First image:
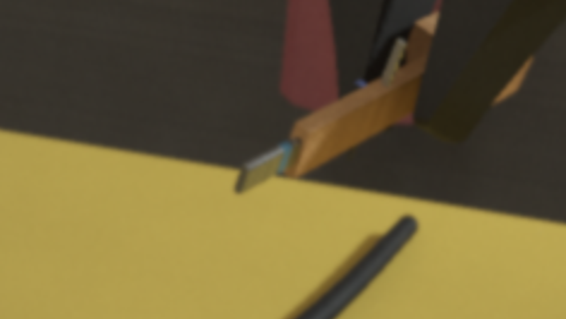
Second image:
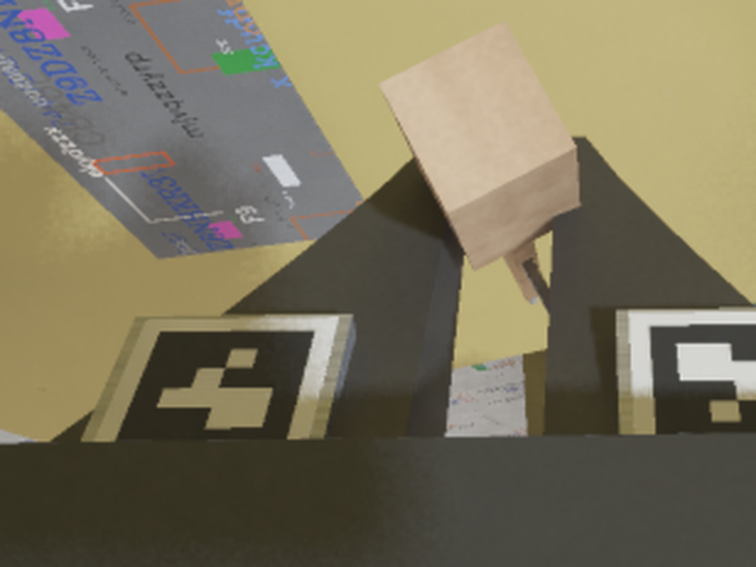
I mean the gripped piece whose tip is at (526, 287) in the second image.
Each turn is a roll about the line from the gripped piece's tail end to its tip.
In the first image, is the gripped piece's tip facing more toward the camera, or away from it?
toward

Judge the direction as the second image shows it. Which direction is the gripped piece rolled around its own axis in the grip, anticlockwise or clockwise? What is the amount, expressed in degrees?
27.8° anticlockwise

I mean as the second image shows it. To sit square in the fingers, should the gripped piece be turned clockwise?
yes
